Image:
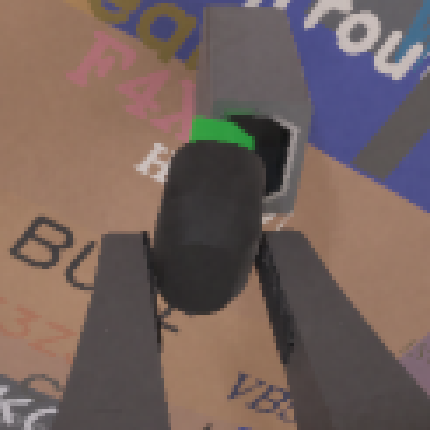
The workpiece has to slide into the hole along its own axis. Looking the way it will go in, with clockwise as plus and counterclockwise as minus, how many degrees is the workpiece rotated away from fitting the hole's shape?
+3.8°
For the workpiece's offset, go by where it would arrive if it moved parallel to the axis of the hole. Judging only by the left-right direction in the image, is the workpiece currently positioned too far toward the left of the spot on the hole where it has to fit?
Yes
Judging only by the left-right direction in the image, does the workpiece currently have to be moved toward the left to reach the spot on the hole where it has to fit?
No
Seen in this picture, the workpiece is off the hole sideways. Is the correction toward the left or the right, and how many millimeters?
Toward the right, 6.2 mm
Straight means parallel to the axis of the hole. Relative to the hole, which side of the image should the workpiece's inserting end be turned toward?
Left
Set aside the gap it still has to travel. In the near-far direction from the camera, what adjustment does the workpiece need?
Move it farther from the camera.
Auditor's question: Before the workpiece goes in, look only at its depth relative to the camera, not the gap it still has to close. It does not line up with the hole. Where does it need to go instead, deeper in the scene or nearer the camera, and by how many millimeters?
Deeper in the scene, 1.2 mm
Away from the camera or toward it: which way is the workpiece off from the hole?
toward
